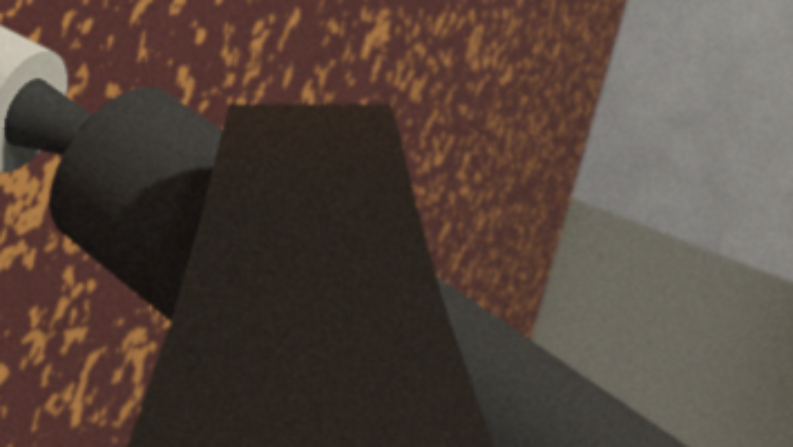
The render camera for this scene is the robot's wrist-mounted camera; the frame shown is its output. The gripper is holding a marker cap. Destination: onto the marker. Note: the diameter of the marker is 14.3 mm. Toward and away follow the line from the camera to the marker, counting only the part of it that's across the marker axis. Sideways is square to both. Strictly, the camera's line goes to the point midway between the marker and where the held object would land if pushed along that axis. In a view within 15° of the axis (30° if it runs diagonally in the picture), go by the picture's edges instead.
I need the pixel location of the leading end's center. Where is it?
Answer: (114, 161)
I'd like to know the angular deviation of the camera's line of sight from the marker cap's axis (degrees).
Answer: 56
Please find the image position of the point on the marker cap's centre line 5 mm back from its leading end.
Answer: (149, 187)
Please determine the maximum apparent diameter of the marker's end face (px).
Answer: 45
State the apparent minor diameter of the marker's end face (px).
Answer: 21
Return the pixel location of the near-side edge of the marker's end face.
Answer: (77, 133)
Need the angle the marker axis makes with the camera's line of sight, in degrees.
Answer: 62
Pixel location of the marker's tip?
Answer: (86, 137)
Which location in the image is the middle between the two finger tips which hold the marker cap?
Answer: (310, 227)
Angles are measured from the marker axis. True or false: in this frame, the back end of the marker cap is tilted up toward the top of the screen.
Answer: False
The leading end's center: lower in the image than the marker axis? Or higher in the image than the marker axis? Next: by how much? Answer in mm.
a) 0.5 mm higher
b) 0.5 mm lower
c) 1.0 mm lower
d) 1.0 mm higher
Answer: c
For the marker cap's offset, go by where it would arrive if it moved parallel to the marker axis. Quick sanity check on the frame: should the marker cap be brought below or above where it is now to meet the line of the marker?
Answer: Above
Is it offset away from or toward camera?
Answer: Away
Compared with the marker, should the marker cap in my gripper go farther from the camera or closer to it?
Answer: It should go closer to the camera.
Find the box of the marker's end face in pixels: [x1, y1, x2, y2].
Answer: [73, 116, 99, 158]
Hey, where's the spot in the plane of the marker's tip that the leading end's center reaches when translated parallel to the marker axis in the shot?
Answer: (88, 150)
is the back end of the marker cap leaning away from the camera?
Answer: no
